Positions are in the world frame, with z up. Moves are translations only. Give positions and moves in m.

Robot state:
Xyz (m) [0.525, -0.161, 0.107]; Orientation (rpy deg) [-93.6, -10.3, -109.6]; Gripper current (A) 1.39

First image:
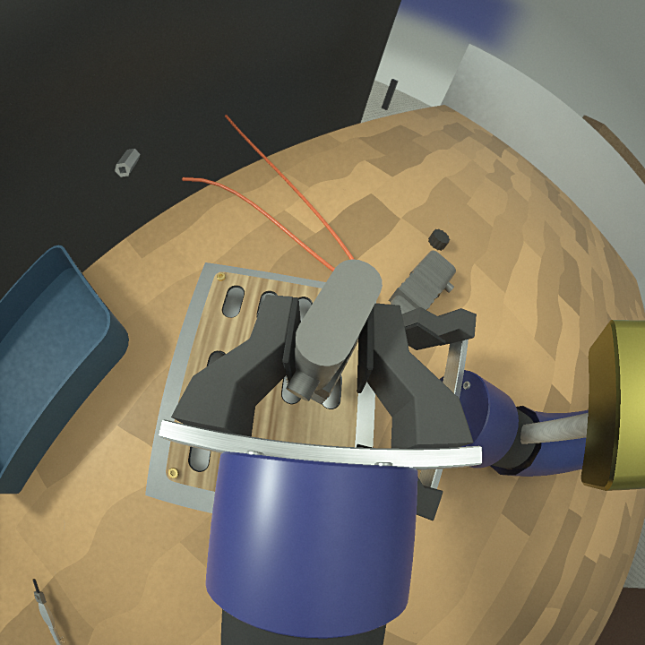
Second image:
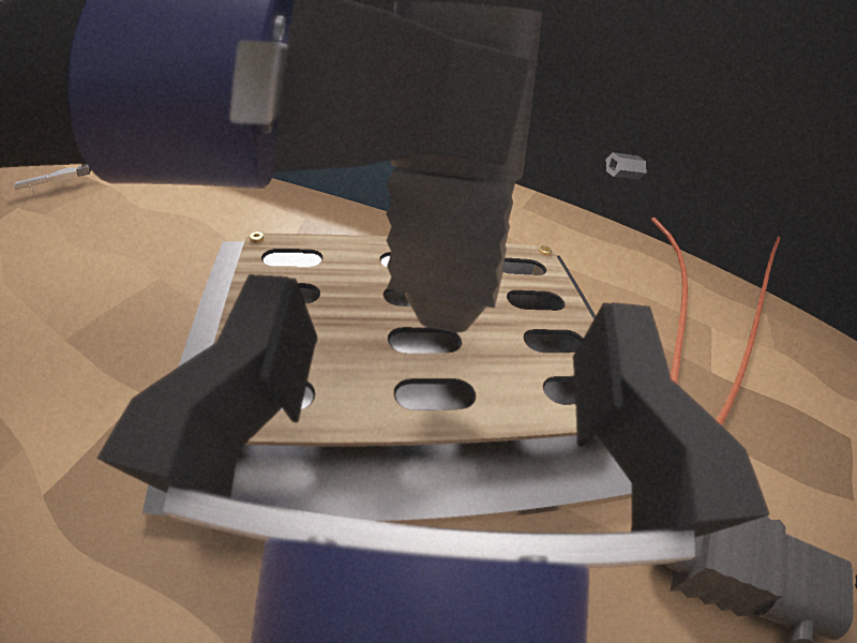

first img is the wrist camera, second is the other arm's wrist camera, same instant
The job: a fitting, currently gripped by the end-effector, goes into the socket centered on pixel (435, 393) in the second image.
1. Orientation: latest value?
[-93.6, -10.3, -109.6]
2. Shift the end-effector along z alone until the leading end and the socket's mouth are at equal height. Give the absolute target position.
[0.525, -0.161, 0.089]
